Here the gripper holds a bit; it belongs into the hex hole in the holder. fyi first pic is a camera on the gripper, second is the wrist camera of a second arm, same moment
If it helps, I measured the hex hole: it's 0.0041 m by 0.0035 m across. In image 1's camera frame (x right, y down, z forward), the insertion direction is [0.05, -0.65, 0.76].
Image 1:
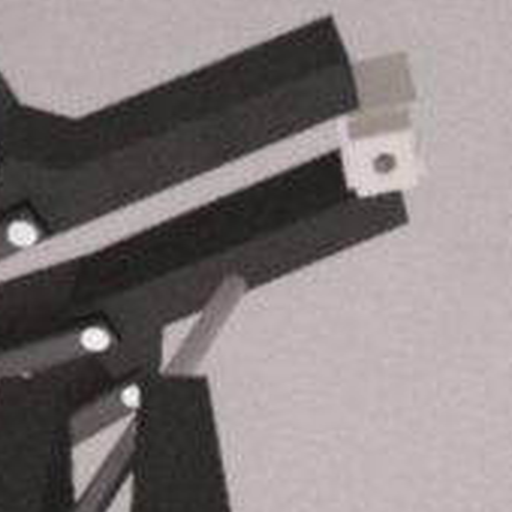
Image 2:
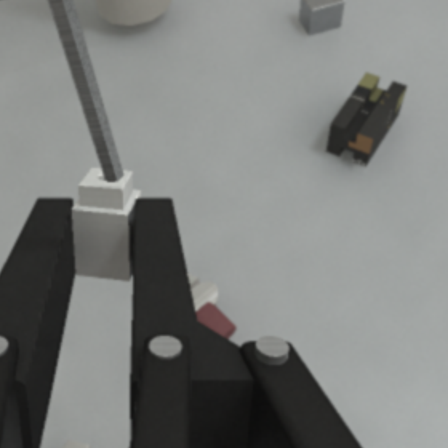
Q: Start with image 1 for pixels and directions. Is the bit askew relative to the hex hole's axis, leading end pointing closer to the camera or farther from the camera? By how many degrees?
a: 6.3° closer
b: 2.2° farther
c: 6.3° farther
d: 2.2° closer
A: c

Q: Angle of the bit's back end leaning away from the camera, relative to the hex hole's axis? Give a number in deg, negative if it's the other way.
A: -6.3

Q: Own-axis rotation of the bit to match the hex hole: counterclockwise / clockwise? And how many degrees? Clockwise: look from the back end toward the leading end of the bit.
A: Can't tell exactly from this view: probably between 7.0° clockwise and 22.0° counterclockwise. I'd look again from closer, or from another side.

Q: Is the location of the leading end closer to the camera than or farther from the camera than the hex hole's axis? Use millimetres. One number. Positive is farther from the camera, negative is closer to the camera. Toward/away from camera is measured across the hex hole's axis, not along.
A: 12.3

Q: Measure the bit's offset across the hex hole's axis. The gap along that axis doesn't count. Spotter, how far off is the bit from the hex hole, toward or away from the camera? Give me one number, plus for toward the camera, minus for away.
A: -12.3 mm

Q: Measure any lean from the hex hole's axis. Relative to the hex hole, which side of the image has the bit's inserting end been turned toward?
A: Right

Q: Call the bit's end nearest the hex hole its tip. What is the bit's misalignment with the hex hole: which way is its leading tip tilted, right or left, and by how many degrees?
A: Right, 16.7 degrees

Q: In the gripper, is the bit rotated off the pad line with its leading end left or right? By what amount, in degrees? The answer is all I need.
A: 21.3° right

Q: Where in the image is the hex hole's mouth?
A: x=384, y=164

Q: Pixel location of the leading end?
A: x=235, y=284

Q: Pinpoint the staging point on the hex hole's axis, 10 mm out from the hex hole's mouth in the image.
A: x=390, y=198

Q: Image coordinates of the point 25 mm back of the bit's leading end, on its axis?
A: x=178, y=372

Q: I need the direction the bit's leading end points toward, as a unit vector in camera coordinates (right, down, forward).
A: [0.34, -0.56, 0.76]

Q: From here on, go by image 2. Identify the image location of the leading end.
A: x=114, y=177

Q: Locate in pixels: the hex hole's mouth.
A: x=106, y=177

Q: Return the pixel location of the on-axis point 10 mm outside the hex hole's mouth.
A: x=104, y=135

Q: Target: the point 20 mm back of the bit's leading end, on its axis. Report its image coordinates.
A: x=84, y=78

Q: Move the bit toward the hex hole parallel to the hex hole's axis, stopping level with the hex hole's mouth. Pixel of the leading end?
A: x=116, y=235

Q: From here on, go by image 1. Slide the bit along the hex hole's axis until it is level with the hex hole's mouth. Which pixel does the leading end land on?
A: x=236, y=241

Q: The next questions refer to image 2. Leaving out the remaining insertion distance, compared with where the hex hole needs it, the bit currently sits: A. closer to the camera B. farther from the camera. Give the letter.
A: A

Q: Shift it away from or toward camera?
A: Away
